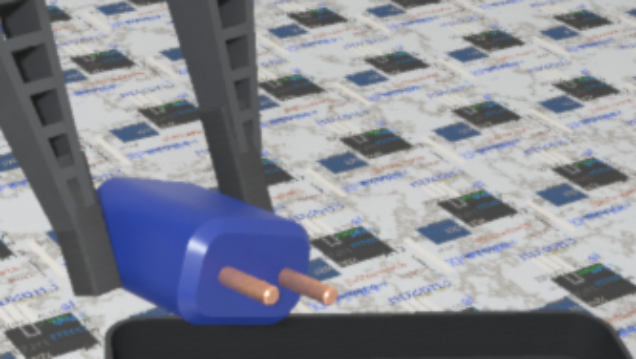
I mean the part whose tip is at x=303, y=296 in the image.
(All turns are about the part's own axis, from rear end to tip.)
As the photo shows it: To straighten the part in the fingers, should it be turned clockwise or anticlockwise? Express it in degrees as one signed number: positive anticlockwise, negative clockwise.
19.7

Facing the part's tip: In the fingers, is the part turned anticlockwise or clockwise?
clockwise

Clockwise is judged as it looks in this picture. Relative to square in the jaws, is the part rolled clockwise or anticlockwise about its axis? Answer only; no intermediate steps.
clockwise

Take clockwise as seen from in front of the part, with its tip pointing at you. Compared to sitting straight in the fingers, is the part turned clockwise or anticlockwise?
clockwise
